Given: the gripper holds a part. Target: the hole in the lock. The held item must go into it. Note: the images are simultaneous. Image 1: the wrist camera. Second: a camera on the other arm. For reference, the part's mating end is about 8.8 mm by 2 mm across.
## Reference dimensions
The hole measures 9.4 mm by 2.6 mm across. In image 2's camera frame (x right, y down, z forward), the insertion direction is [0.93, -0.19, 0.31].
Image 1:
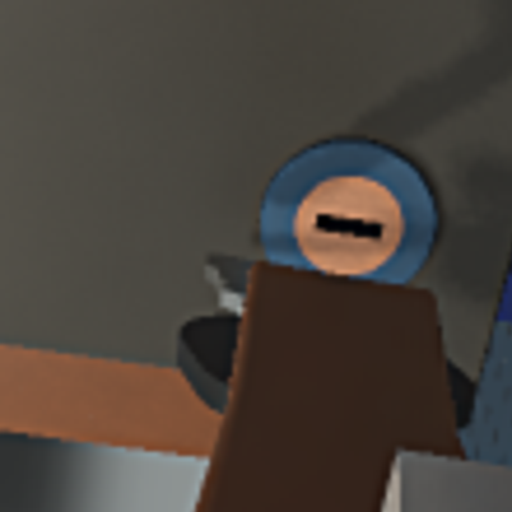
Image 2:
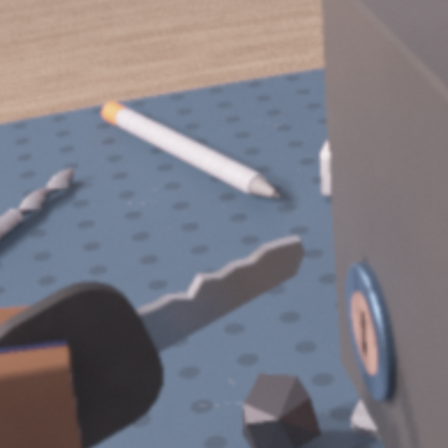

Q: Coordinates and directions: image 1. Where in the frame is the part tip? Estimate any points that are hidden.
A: [217, 261]
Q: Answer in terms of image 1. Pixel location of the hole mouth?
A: [349, 226]
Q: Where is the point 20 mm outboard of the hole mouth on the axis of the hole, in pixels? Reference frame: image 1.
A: [358, 288]
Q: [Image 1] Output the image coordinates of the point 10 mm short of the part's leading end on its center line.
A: [236, 282]
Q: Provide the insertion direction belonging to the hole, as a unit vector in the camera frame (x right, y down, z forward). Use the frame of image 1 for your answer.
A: [-0.04, -0.45, 0.89]
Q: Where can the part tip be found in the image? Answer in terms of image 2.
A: [300, 244]
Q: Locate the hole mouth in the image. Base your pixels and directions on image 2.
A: [364, 333]
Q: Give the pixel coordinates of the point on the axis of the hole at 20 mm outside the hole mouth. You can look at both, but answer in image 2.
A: [252, 355]
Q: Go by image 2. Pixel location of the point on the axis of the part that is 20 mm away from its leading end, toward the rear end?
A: [196, 302]
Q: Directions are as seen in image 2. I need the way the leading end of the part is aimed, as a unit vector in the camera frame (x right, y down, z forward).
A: [0.82, -0.49, 0.30]
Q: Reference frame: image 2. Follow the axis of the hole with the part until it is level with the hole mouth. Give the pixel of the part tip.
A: [353, 234]
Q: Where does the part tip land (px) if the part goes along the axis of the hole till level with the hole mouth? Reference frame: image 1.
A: [219, 234]
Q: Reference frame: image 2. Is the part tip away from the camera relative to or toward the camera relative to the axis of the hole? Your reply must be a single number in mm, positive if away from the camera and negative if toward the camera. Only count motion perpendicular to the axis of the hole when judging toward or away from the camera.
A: -5.8
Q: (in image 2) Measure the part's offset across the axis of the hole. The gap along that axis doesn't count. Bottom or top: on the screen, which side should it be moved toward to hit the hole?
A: bottom
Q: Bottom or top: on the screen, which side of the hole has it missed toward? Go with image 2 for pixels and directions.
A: top
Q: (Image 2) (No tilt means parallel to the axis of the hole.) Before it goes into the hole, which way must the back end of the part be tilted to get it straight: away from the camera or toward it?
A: The back end must be tilted 2° away from the camera.
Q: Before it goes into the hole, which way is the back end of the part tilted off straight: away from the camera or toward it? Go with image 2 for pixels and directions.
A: The back end is tilted 2° toward the camera.
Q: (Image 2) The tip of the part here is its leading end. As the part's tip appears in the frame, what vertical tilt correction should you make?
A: Tip tilted down
